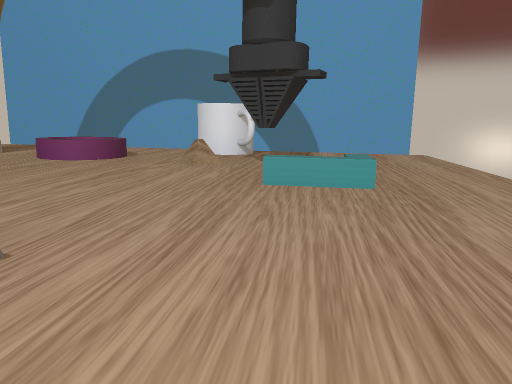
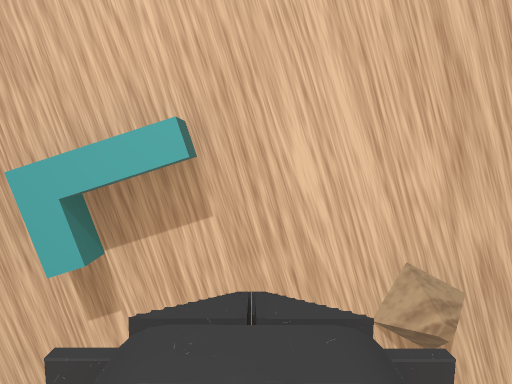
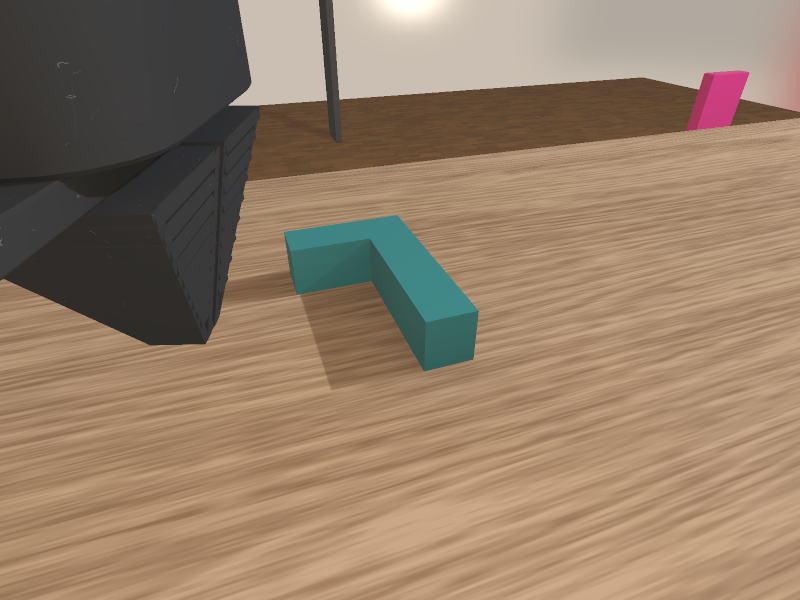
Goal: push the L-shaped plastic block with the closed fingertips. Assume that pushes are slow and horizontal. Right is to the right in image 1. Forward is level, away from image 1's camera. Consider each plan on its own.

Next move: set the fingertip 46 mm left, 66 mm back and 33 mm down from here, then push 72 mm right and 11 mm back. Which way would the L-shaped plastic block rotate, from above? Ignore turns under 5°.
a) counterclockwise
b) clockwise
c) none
c

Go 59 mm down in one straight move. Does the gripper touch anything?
Yes

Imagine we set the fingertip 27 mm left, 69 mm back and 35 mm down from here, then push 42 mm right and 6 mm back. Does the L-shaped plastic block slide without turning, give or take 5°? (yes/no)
yes

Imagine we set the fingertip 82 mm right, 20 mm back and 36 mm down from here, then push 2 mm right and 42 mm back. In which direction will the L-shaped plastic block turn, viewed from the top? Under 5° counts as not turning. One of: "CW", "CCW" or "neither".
CW

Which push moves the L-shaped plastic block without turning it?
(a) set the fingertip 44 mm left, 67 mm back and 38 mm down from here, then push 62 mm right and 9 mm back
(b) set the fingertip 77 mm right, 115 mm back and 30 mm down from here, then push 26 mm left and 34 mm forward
(a)

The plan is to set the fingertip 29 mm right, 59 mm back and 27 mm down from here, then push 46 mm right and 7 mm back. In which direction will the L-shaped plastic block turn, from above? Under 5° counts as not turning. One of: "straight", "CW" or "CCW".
CW
